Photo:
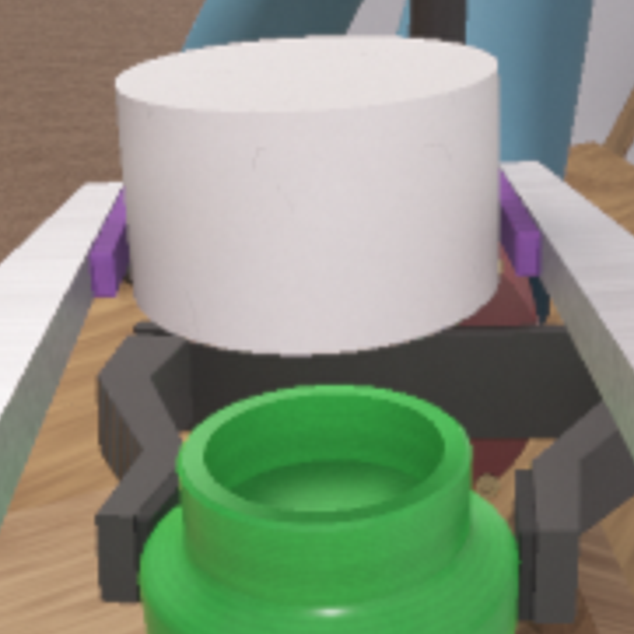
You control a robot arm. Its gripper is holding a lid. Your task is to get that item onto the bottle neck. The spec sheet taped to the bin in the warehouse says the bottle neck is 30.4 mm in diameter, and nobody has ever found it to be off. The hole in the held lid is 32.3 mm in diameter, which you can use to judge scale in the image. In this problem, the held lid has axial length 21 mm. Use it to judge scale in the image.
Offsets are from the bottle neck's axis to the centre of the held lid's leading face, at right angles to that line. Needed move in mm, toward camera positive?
-2.4 mm
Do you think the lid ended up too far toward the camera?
Yes
